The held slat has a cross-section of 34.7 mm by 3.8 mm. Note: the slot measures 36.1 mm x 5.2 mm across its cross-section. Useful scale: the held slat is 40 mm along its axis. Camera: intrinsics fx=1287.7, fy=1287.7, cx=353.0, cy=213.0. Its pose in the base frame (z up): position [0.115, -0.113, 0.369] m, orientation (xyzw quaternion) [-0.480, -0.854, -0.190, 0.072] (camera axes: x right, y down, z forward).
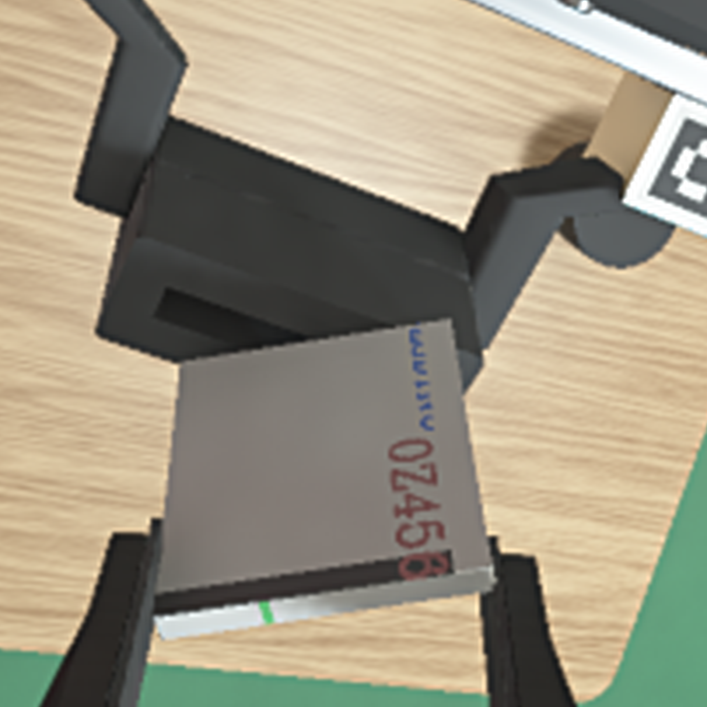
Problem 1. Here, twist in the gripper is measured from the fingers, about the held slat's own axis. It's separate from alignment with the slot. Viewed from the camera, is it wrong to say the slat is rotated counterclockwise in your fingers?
No

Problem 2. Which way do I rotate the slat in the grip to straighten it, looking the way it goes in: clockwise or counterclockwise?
clockwise

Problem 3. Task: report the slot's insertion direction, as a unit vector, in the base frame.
[-0.39, 0.06, -0.92]

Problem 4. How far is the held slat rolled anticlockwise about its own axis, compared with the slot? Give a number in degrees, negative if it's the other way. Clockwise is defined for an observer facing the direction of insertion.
35

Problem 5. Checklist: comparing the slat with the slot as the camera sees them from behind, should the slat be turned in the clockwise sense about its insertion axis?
Yes

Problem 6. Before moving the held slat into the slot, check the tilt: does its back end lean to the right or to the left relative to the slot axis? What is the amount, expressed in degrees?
Right, 1°

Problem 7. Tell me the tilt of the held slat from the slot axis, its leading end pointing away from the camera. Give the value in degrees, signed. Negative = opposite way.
-1

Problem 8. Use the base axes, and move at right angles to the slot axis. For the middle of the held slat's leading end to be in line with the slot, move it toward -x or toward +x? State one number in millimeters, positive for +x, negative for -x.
2.0

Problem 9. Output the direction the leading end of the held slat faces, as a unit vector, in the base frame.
[-0.39, 0.04, -0.92]

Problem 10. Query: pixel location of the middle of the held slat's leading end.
(317, 351)

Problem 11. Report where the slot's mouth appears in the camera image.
(292, 348)

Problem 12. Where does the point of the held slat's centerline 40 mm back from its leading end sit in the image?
(324, 603)

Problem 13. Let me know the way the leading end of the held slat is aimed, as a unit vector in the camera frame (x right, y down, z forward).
[-0.04, -0.55, 0.83]

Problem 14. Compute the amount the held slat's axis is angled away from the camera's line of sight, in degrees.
39°

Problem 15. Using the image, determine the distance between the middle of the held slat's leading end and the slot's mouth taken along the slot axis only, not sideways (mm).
1.1 mm

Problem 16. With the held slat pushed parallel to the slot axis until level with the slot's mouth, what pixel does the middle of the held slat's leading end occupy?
(317, 345)
